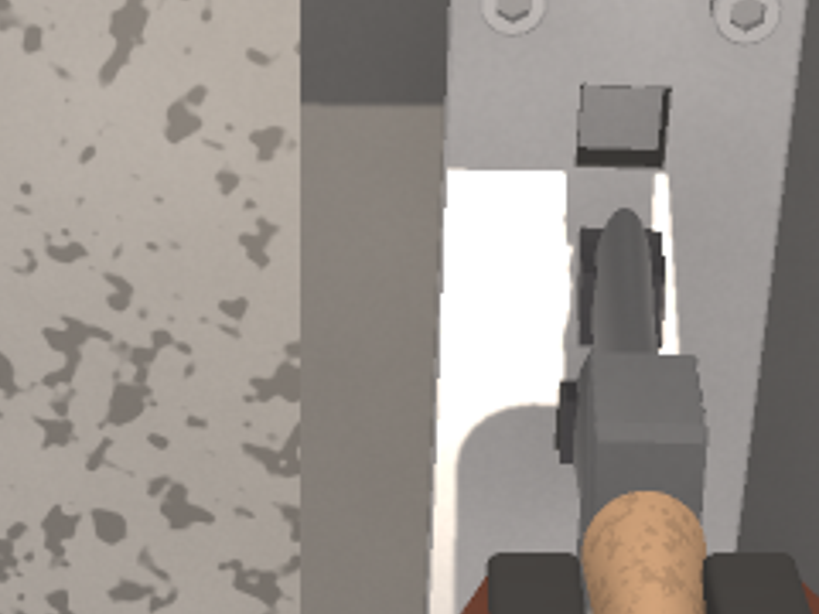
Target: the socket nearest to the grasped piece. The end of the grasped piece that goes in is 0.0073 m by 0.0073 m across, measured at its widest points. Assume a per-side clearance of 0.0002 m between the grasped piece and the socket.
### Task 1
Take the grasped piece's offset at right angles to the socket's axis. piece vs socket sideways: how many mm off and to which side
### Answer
2.7 mm, left

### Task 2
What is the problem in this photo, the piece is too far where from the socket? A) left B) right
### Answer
A

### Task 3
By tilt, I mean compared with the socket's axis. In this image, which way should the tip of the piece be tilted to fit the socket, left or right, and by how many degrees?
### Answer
Left, 2 degrees

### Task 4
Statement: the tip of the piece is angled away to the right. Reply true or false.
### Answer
true

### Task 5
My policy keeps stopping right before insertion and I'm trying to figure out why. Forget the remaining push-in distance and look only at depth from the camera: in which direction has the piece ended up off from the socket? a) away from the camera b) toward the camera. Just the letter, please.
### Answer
a

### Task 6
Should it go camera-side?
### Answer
Yes.
